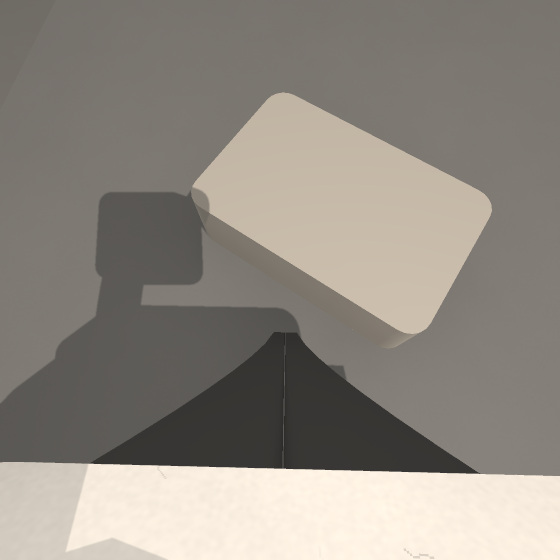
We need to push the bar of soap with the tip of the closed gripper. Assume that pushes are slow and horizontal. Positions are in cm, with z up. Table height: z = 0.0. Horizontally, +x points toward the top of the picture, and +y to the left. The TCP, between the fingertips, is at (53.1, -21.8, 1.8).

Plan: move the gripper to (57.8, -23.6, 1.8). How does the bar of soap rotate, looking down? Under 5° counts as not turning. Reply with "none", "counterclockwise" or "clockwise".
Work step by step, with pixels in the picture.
The push goes from (285, 337) to (335, 202).
In the picture, it goes mostly up.
The center of mass is at (334, 217). Projected to the push's height, it's at (336, 210).
The push's line passes through the center of mass.
Pushing up, through the center of mass, slides it with almost no turn.
Answer: none

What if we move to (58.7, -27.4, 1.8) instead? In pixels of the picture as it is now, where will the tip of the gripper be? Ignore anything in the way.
(440, 181)

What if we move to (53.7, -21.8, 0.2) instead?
(284, 327)
